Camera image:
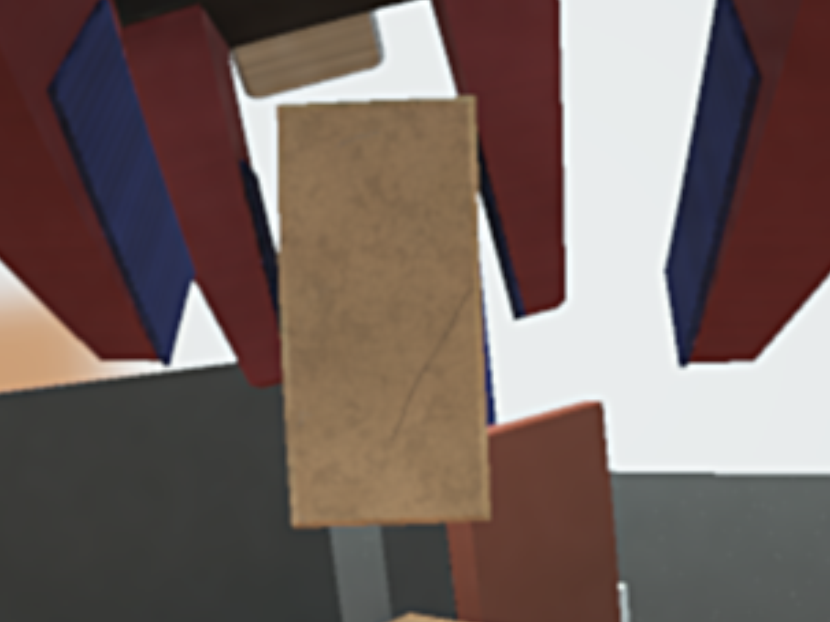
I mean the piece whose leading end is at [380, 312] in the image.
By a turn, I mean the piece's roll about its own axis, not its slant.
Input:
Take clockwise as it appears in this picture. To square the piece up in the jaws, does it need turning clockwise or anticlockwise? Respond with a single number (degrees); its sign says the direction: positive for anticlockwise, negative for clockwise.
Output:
13
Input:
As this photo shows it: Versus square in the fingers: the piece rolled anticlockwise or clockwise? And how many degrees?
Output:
13° clockwise
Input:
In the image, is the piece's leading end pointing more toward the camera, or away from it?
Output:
toward
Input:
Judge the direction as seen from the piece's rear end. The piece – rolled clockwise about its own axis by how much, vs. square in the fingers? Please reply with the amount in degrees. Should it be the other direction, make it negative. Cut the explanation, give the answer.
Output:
-13
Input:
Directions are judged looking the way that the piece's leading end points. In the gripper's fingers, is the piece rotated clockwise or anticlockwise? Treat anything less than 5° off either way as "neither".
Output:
anticlockwise
